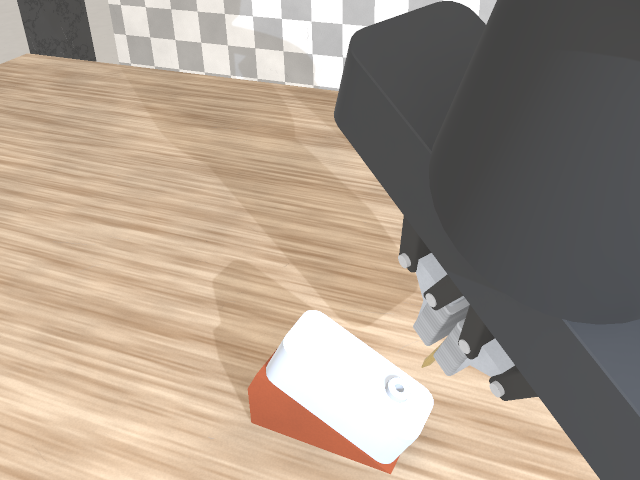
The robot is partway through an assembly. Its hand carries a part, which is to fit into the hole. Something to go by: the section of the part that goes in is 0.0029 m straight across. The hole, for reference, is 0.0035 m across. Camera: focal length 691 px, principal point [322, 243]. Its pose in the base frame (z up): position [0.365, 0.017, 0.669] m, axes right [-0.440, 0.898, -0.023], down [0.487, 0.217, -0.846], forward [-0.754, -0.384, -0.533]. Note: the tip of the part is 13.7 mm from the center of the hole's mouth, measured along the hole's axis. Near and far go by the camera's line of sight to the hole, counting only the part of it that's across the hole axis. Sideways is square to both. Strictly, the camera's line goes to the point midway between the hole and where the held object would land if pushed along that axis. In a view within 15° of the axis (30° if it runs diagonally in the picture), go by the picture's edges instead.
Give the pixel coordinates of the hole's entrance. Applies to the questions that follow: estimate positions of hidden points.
[399, 387]

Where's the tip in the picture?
[421, 367]

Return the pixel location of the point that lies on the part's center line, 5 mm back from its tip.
[428, 360]

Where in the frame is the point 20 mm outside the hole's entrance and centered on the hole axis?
[426, 358]

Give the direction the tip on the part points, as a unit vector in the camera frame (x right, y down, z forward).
[-0.41, 0.60, 0.69]

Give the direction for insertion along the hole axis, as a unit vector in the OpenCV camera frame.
[-0.39, 0.66, 0.65]

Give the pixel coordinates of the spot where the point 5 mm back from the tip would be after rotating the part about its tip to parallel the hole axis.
[428, 359]

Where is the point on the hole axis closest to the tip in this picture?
[417, 367]

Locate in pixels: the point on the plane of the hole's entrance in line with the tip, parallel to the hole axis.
[404, 387]

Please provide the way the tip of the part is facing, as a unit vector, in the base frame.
[-0.05, -0.50, -0.86]

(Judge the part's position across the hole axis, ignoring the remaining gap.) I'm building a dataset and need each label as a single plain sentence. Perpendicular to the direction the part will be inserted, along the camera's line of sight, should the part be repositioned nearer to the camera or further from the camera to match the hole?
It should be repositioned nearer to the camera.

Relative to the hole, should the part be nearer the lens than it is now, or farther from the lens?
Nearer

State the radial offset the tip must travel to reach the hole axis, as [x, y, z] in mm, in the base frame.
[1.4, -1.1, 0.6]

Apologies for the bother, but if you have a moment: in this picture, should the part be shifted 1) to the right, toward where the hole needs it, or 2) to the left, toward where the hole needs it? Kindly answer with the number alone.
2

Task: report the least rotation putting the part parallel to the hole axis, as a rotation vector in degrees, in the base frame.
[3, -3, 1]

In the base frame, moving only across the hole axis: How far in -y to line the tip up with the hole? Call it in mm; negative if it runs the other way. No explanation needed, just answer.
1

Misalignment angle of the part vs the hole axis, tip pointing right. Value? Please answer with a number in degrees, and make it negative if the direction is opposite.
-3

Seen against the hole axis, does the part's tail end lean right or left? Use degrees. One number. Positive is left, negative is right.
-3

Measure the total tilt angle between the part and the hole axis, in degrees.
4 deg
